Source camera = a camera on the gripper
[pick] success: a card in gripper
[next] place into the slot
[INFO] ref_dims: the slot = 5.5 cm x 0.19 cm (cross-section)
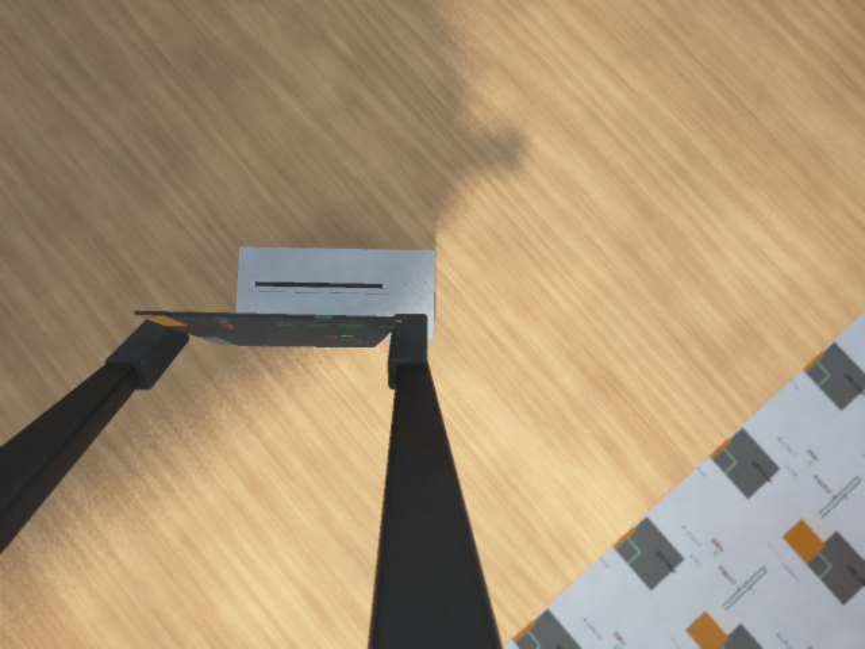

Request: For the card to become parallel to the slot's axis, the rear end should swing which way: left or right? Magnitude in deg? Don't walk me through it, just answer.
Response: 10 degrees left
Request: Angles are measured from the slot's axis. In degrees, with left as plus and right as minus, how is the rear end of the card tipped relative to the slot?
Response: -10°
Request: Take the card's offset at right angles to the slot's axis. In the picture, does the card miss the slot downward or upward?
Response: It misses downward in the picture.
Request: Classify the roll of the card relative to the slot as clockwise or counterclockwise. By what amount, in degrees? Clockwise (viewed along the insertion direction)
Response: 1 degree counterclockwise
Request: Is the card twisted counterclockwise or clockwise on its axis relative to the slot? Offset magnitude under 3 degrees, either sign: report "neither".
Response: neither
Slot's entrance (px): (318, 284)
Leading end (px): (300, 345)
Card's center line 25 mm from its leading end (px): (295, 340)
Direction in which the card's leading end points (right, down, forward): [-0.18, 0.11, 0.98]
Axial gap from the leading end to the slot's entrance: 31.0 mm
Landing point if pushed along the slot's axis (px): (318, 350)
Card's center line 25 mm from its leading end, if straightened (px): (281, 340)
